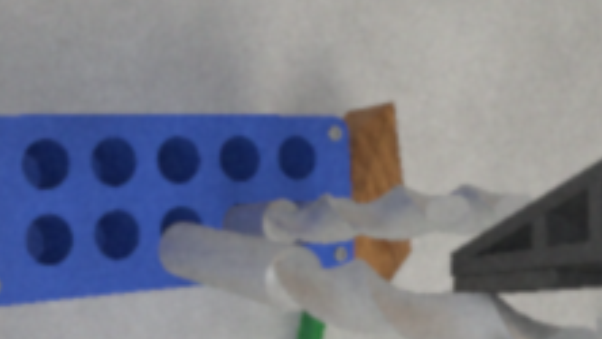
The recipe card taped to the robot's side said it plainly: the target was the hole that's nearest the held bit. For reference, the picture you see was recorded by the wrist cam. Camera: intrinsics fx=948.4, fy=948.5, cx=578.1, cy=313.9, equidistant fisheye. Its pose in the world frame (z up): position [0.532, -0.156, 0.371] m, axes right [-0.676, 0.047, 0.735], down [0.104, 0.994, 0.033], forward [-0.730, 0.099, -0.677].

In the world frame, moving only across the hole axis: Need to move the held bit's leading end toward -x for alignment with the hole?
No
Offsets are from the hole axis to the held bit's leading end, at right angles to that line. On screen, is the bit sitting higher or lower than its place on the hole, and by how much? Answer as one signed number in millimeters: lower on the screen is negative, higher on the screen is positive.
-4.9 mm
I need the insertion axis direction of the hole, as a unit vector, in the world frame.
[0.00, 0.00, -1.00]
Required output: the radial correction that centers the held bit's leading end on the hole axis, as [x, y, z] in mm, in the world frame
[1.7, -4.9, 0.0]
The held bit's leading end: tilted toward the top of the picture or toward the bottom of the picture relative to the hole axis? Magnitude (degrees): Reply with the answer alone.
Up, 7°
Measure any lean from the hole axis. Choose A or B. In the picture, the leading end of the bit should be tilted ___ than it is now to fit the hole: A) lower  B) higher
A
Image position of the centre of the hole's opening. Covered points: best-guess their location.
(117, 234)
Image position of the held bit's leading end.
(181, 248)
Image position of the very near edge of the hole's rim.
(94, 236)
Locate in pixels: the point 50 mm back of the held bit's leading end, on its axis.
(282, 275)
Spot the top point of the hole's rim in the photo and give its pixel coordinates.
(115, 209)
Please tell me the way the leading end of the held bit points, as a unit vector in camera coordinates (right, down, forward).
[-0.72, -0.16, 0.67]
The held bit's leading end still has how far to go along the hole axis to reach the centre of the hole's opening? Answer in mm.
39.8 mm
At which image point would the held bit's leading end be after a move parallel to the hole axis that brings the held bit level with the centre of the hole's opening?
(124, 252)
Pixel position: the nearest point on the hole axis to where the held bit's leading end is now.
(173, 228)
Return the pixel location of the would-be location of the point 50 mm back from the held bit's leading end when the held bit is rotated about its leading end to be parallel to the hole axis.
(285, 242)
